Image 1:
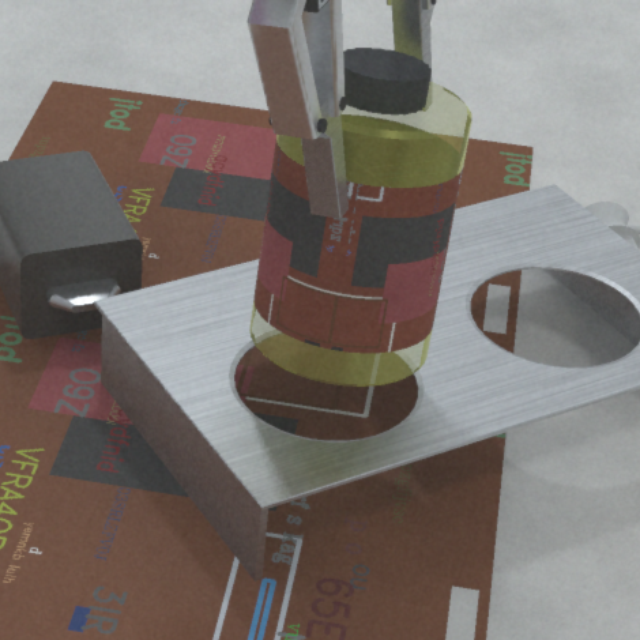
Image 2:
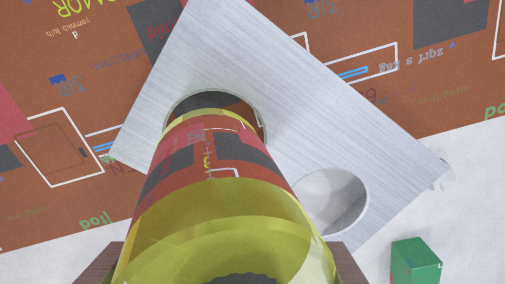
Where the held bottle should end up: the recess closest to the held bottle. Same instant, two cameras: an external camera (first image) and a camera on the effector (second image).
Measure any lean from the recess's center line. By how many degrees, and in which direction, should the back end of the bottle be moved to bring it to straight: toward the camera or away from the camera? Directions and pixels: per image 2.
2°, away from the camera
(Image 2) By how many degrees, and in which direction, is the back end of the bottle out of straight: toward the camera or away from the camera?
2°, toward the camera
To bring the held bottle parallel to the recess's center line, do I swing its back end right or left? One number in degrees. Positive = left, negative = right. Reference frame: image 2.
+9
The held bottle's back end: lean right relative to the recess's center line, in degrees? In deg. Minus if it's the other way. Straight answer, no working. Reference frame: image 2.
+9
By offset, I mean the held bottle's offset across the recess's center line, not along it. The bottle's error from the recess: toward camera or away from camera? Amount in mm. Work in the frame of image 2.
Away from camera, 4 mm.
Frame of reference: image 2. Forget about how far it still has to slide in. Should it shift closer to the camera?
Yes
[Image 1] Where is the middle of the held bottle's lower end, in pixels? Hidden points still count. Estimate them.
(337, 344)
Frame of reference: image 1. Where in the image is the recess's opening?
(326, 380)
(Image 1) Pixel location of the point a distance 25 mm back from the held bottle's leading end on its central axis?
(347, 283)
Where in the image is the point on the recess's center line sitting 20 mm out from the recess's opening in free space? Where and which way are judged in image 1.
(331, 336)
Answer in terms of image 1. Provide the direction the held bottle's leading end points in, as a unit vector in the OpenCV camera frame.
[-0.12, 0.89, 0.45]
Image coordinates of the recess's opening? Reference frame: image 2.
(215, 140)
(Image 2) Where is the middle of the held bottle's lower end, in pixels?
(210, 157)
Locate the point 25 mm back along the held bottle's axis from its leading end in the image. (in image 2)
(213, 178)
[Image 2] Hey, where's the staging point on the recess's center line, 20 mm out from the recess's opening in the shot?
(212, 153)
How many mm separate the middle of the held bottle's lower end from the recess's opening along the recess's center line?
19 mm
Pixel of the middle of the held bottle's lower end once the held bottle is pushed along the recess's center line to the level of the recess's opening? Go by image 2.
(213, 144)
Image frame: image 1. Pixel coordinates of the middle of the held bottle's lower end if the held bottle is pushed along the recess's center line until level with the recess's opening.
(333, 385)
